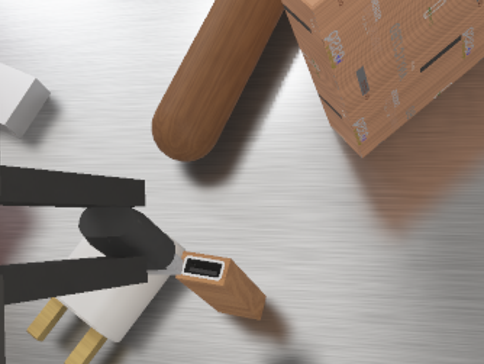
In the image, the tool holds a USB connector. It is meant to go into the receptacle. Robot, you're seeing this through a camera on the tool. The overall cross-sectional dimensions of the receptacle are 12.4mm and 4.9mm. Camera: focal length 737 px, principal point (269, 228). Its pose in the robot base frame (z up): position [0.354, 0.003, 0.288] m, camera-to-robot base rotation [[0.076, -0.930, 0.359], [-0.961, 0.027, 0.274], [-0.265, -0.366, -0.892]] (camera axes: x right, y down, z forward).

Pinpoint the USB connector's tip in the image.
(163, 267)
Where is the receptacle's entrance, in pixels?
(203, 268)
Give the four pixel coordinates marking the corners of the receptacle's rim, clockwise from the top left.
(187, 257), (222, 263), (218, 278), (183, 272)
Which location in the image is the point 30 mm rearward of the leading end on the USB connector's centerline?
(117, 230)
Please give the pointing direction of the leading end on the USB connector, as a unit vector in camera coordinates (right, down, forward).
[0.26, 0.37, 0.89]
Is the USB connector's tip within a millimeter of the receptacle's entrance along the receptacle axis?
no
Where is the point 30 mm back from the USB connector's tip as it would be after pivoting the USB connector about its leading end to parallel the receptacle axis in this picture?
(117, 230)
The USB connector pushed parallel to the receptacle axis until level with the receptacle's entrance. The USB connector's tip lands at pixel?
(189, 288)
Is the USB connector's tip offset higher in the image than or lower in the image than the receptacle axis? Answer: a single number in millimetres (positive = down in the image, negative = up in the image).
6.3
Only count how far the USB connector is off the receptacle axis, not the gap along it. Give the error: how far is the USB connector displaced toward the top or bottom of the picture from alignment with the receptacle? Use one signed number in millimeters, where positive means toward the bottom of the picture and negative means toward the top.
+6.3 mm
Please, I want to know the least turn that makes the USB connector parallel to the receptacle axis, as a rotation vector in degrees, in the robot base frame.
[0, 0, 0]
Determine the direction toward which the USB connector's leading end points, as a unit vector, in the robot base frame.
[0.00, 0.00, -1.00]
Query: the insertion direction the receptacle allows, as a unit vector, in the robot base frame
[0.00, 0.00, -1.00]
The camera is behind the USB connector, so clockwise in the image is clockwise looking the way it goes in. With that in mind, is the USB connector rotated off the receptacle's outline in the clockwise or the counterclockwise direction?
It's rotated off in the counterclockwise direction.
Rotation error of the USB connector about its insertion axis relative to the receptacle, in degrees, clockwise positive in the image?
-9
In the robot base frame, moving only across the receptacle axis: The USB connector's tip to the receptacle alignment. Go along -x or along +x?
+x
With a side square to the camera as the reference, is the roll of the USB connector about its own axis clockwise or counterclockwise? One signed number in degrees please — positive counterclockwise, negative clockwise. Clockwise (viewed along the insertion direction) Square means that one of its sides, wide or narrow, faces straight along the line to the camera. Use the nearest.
35
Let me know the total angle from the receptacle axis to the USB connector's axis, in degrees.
0°
